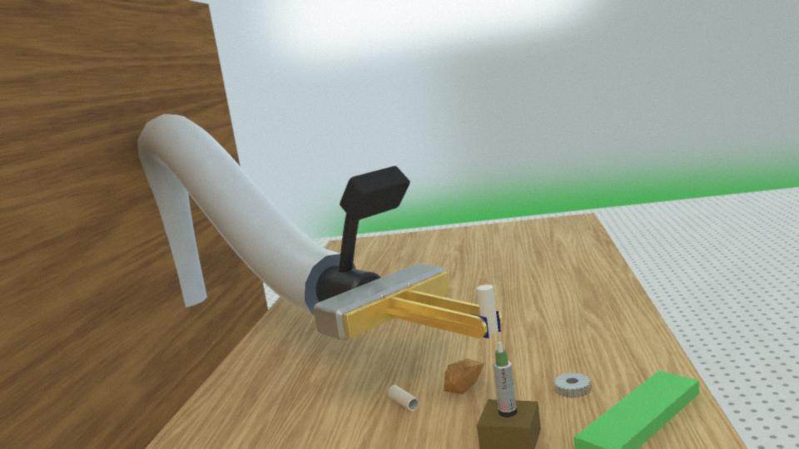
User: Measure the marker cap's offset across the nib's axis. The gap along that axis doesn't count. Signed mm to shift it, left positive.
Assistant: -6.6 mm
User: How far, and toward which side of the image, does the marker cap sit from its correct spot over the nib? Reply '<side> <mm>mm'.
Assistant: left 6.6mm
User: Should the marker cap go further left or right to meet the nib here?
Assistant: right
